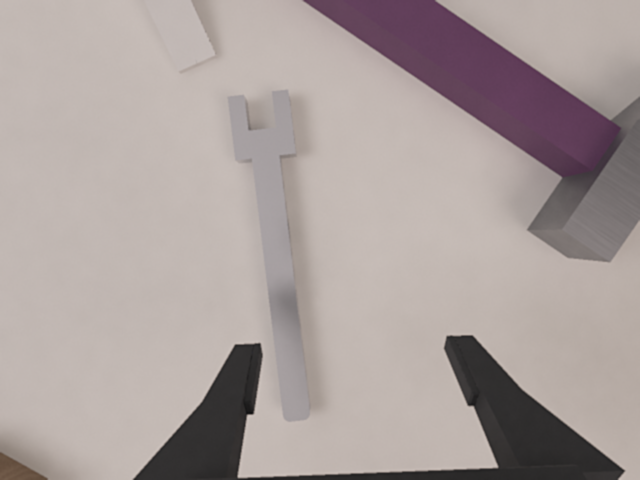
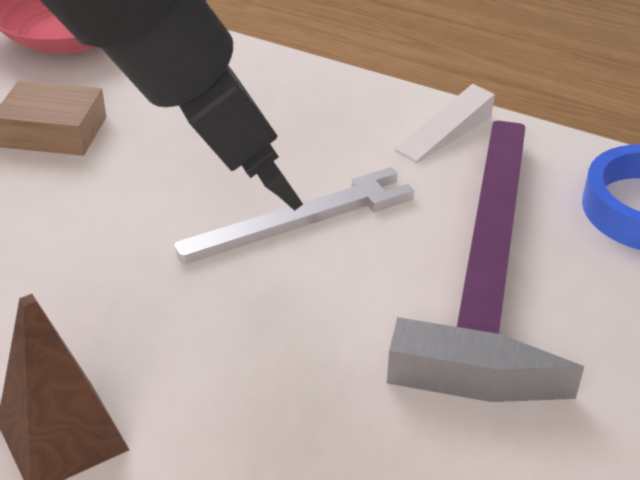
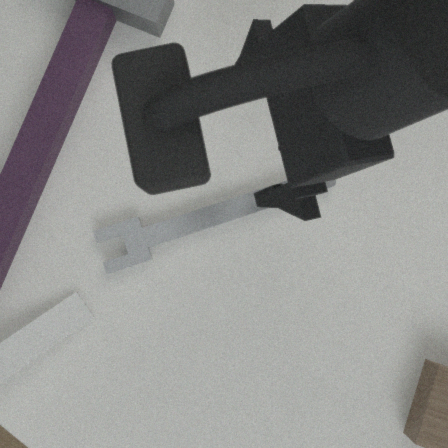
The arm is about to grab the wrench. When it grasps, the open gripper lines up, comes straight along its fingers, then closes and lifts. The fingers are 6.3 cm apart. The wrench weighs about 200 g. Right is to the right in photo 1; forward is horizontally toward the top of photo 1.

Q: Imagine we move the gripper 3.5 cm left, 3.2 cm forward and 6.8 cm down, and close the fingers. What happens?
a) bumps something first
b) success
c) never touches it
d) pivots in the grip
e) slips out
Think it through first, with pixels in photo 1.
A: Open fingertips: (218, 246) and (334, 242)
Their height above the table: 0.6 cm
Way in: clear.
The fingers overlap it by 0.5 cm from their tips.
Width at the pads: 1.4 cm
Once gripped, the pads press on it head-on.
Weight: about 200 g
Center of mass: (276, 243)
The pads can hold that.
Answer: b

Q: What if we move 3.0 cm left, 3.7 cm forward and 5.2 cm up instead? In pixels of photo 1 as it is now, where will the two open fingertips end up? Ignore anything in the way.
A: (60, 248) and (389, 235)

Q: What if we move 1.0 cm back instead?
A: (262, 376) and (444, 369)

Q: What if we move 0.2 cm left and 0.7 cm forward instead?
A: (255, 327) and (437, 320)

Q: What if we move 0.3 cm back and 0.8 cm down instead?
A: (265, 349) and (436, 342)

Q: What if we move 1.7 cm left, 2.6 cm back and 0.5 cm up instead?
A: (208, 430) and (398, 423)

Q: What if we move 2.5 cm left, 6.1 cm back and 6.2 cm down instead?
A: (235, 424) and (354, 419)

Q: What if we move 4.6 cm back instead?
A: (262, 479) and (443, 472)
